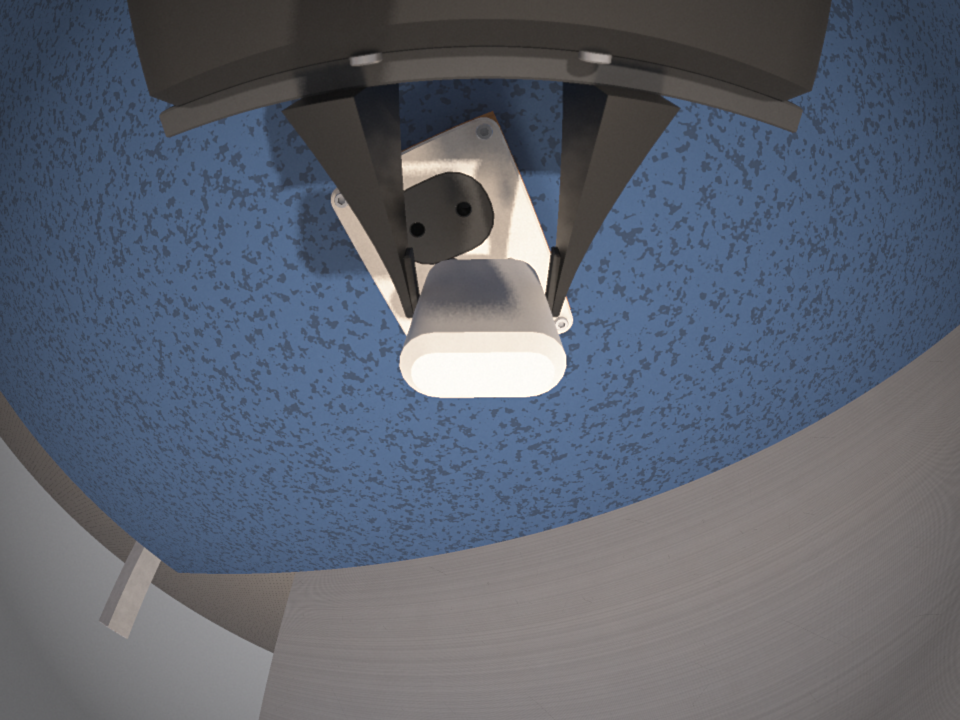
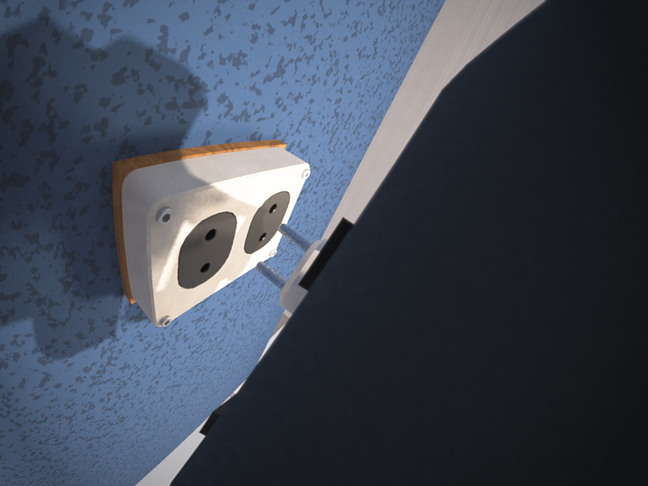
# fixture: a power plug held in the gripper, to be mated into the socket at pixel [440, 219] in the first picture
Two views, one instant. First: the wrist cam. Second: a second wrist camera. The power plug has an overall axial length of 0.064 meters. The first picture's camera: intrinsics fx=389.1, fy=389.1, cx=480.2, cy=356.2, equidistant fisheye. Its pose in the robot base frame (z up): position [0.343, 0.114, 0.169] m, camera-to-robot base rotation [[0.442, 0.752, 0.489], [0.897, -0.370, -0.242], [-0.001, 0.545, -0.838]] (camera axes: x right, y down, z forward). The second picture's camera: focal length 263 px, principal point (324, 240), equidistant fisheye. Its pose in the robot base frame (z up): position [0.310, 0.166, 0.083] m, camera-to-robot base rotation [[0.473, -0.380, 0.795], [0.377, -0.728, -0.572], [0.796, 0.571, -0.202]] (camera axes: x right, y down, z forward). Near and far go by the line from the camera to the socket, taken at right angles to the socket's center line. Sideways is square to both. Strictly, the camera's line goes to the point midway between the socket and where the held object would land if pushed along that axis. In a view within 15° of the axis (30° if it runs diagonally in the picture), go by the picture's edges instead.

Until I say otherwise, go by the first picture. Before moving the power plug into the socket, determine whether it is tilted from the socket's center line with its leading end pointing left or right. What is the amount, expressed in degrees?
0°
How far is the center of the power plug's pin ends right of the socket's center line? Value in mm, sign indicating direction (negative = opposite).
+17
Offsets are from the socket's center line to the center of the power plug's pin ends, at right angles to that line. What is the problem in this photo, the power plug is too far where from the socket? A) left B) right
B
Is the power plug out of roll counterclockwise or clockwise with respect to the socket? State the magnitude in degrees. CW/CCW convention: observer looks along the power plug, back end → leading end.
Clockwise, 23°
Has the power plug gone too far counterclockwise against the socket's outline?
No
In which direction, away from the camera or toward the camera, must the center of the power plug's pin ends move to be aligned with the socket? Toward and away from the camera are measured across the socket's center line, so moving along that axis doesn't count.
Toward
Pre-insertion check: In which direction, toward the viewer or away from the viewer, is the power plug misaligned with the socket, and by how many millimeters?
Away from the viewer, 8 mm
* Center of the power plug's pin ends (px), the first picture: (482, 263)
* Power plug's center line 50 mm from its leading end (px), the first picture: (482, 338)
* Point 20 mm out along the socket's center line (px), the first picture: (433, 233)
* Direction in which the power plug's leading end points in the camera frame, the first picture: [0.00, -0.55, 0.84]
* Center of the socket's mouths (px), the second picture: (207, 252)
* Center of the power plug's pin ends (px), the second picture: (268, 246)
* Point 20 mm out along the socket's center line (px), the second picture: (240, 282)
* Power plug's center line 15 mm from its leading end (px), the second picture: (296, 267)
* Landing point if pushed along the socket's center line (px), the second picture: (239, 222)
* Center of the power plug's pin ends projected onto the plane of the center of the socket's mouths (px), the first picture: (482, 247)
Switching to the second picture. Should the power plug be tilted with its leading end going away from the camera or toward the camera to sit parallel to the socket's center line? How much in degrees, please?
0°
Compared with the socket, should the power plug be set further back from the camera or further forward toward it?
Further forward
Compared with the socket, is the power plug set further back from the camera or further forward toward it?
Further back
